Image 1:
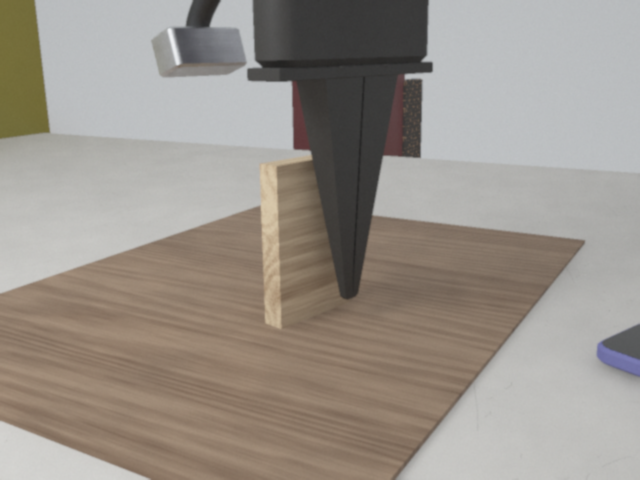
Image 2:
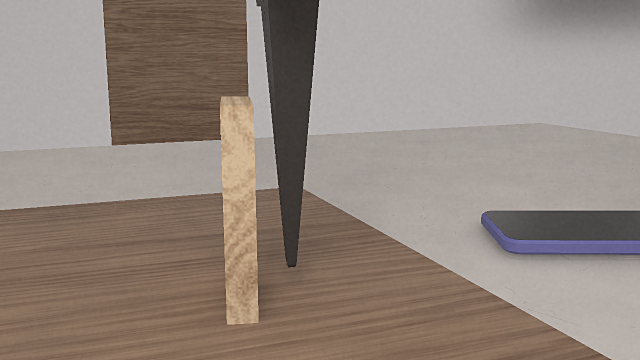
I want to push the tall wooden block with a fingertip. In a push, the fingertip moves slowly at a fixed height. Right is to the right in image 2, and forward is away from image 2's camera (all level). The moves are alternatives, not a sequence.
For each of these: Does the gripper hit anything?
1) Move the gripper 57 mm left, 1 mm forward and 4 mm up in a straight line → Yes.
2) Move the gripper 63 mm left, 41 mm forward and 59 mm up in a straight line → Yes.
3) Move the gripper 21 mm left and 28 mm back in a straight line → Yes.
